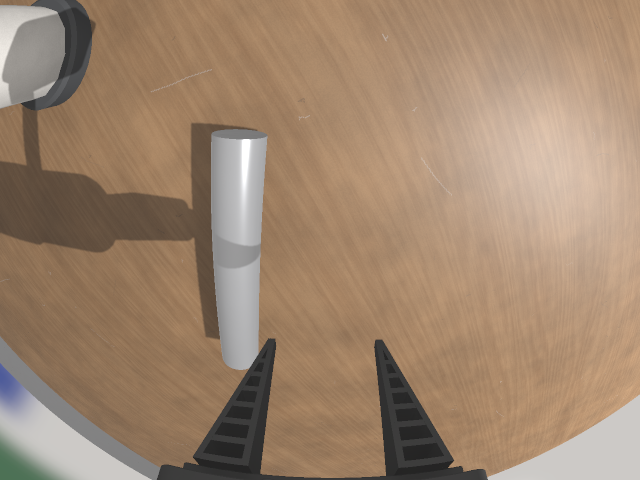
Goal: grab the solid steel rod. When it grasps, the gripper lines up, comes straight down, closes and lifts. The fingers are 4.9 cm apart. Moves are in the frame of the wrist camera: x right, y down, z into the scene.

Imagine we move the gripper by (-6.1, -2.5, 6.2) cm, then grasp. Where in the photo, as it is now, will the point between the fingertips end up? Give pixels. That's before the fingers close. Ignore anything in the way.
(235, 276)

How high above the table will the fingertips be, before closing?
2.5 cm

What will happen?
It slips out of the fingers as they lift.
